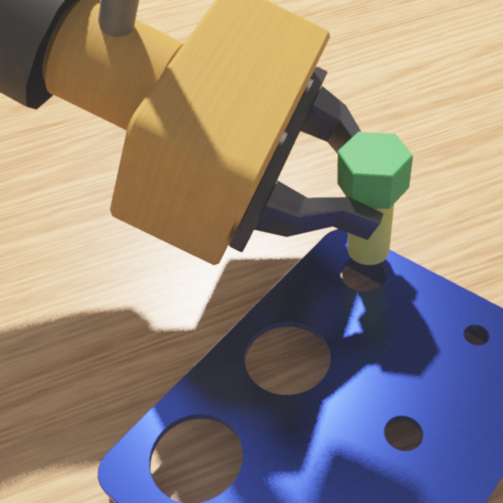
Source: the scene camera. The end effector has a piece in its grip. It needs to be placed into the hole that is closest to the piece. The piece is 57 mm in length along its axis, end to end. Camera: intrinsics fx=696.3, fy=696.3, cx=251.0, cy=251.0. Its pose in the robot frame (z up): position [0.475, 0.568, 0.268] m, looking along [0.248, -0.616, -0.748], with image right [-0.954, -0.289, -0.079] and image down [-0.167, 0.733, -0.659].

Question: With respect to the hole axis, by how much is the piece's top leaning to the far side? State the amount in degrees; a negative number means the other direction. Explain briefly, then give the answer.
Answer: Tip at x=368, y=248
50 mm back along its center line: x=374, y=166
If it were straight, that would be at x=374, y=165
The difference has a component of 0.8 px to the near side
At about 1.69 px/mm, that's 0.8 / 1.69 = 0.5 mm
Its top leans asin(0.5 / 50) = 1° that way, so its tip points to the far side
Answer: -1

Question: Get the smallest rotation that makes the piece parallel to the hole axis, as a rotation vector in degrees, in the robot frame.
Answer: [1, 0, 0]

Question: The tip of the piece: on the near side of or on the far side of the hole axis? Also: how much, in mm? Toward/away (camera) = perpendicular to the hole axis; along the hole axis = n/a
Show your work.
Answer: Tip at x=368, y=248, hole at x=363, y=273
Gap along the axis ≈ 8.0 mm
Pushed straight in, it lands at x=367, y=260
Its miss has a component of 13.0 px to the far side
Scale that way ≈ 1.68 px/mm
Offset = 13.0 / 1.68 = 7.7 mm
Answer: far side, 7.7 mm

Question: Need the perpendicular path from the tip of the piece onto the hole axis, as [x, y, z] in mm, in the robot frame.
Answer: [0.4, 7.9, 0.0]

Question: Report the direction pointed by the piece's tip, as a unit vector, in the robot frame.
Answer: [0.00, -0.01, -1.00]

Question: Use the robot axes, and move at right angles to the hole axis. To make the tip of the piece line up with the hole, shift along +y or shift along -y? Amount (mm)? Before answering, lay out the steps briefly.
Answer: Move right ≈ -1.4 mm, along [-0.99, -0.14, 0.00]
Move to the far side ≈ -7.7 mm, along [0.14, -0.99, 0.00]
y: -1.4 × -0.14 + -7.7 × -0.99 = 7.8 mm
Answer: +y, 7.8 mm

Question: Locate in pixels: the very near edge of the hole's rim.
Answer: x=362, y=291

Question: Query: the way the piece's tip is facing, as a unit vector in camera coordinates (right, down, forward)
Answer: [0.08, 0.65, 0.75]

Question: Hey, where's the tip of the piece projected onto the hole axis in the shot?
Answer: x=364, y=261
